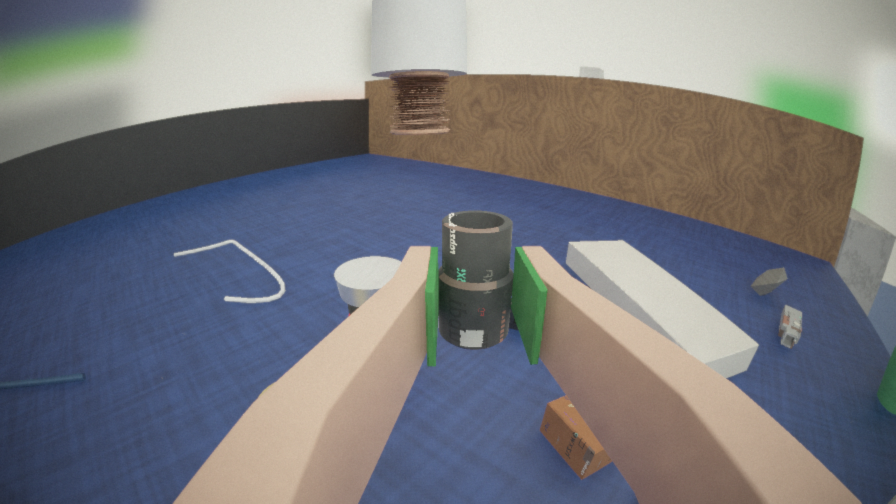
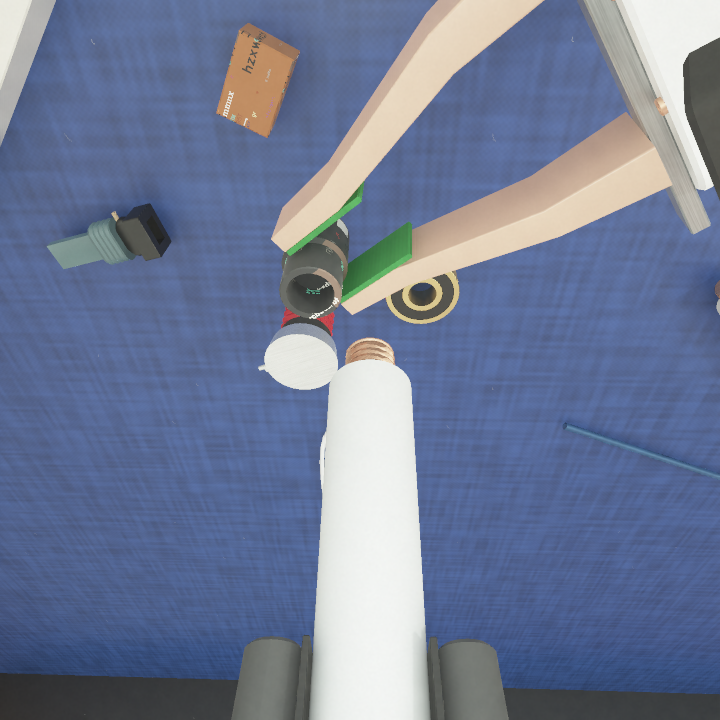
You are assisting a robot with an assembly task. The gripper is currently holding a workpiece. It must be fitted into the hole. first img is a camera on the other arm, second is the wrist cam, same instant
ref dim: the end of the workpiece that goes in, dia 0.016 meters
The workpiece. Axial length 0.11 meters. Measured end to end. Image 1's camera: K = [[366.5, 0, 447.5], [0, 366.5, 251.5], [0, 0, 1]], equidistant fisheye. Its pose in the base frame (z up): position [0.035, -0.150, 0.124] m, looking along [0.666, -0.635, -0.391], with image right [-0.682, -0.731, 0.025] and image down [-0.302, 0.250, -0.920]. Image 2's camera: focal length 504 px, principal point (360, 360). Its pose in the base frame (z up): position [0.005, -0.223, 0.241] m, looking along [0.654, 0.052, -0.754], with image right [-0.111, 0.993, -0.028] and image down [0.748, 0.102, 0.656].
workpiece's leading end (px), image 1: (419, 132)
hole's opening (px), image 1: (477, 220)
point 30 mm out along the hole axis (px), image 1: (479, 125)
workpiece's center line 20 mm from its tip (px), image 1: (419, 58)
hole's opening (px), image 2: (310, 294)
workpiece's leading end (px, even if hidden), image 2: (370, 354)
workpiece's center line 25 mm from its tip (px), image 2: (370, 412)
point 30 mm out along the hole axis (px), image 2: (302, 348)
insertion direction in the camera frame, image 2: [0.02, -0.67, 0.74]
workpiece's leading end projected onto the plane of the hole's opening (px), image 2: (370, 302)
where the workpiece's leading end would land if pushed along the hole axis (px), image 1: (421, 235)
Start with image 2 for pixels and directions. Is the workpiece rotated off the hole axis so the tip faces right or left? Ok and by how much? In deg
0 degrees
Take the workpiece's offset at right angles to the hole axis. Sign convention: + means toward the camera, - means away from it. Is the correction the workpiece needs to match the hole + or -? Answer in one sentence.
The correction is +.
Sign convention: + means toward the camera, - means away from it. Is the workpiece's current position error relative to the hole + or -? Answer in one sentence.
The error is -.
